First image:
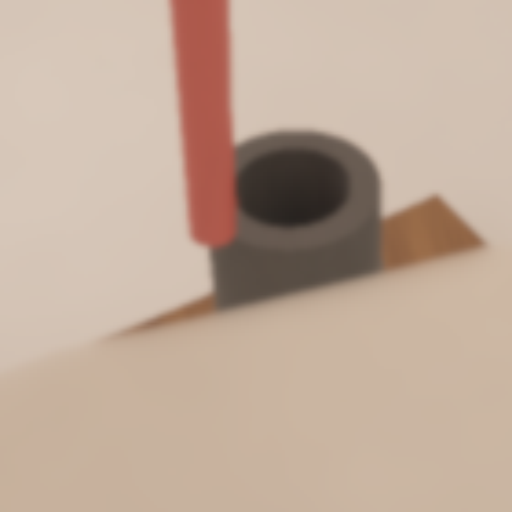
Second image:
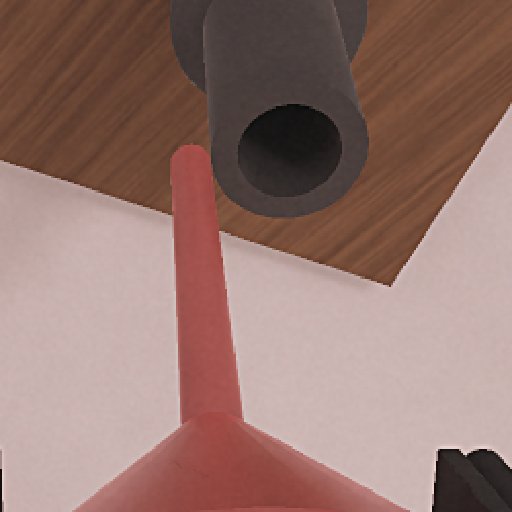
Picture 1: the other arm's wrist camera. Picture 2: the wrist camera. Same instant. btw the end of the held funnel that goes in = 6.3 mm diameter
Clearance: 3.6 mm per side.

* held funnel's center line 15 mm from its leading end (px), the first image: [206, 122]
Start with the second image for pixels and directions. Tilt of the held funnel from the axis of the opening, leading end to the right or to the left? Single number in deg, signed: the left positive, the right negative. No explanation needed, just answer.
1.0
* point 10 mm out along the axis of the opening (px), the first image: [287, 118]
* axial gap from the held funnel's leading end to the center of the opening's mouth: 3 mm
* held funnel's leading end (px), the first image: [211, 230]
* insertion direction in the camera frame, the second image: [0.01, -0.70, 0.72]
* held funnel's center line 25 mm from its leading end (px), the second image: [200, 285]
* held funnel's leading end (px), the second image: [190, 162]
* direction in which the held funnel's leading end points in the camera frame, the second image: [-0.01, -0.72, 0.69]
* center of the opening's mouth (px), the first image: [291, 186]
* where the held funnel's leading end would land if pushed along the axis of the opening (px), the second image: [189, 150]
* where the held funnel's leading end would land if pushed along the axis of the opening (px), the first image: [214, 249]
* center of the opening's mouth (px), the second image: [289, 152]
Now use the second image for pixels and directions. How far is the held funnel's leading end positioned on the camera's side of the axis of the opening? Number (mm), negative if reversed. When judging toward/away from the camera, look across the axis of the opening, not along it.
2
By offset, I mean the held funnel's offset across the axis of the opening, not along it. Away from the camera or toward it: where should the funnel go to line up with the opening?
Away from it
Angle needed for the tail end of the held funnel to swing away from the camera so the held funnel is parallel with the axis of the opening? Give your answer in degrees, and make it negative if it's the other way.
-2.2
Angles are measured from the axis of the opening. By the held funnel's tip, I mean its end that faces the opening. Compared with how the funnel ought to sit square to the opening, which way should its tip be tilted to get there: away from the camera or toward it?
Away from the camera
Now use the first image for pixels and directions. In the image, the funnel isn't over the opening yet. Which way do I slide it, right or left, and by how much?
Right, 9 mm
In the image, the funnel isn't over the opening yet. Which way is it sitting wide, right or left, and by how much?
Left, 9 mm
